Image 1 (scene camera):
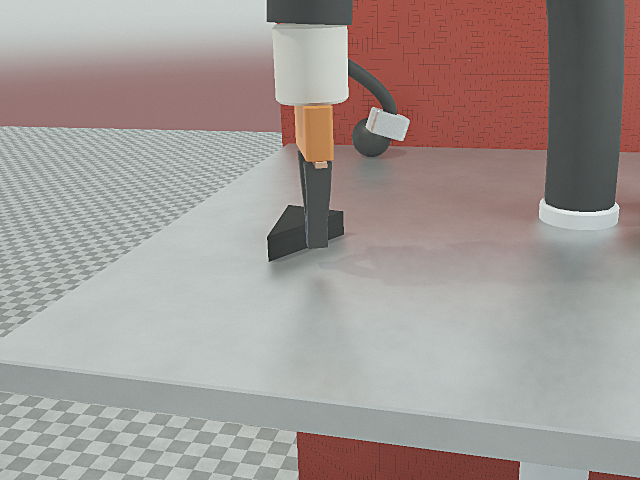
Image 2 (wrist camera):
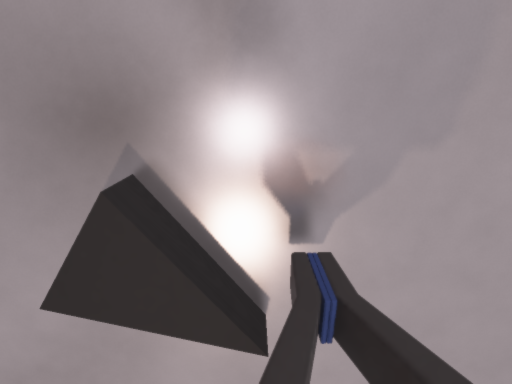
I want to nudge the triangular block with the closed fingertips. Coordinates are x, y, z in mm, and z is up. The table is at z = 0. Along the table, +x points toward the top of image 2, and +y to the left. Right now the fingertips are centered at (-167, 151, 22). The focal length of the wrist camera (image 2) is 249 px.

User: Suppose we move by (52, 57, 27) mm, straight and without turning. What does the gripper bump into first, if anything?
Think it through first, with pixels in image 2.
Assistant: Path of the gripper's tip: (310, 270) to (160, 185)
Height above the table: 22 mm to 49 mm
Nothing is in the way.
Answer: Nothing
